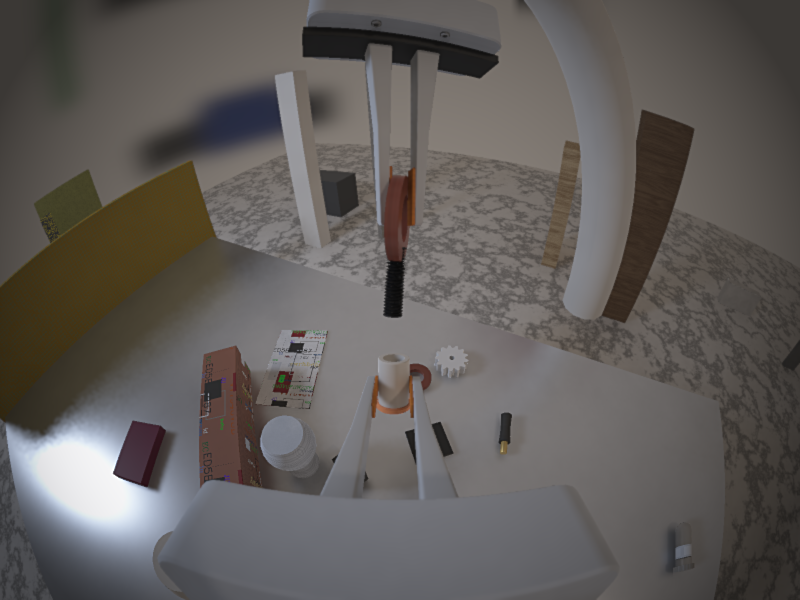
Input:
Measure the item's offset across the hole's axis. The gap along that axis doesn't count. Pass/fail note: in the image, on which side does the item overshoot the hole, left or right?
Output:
Left
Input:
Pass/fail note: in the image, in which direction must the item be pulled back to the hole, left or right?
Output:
Right
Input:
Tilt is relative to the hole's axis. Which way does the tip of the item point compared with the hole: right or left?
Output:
Left
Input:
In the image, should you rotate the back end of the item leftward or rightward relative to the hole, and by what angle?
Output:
Leftward, 3°
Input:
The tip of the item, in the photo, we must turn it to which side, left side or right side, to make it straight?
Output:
right
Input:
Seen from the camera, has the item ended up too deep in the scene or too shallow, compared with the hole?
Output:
Too deep
